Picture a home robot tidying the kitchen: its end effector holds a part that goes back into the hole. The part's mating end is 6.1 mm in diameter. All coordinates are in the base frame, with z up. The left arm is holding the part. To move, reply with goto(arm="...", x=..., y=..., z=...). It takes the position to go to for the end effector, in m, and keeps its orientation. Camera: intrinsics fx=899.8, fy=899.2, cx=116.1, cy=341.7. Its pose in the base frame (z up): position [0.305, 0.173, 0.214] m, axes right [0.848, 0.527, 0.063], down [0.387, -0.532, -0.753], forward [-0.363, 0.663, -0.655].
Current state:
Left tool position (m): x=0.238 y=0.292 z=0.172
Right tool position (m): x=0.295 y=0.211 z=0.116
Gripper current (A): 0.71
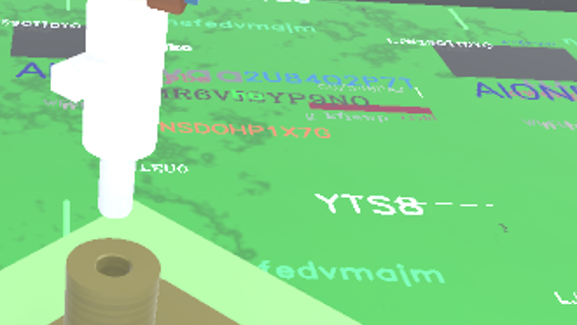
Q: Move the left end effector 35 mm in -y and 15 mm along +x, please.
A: goto(arm="left", x=0.253, y=0.257, z=0.172)
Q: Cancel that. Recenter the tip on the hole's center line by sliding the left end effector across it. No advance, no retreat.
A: goto(arm="left", x=0.242, y=0.286, z=0.172)
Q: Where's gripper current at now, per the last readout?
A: 0.71 A
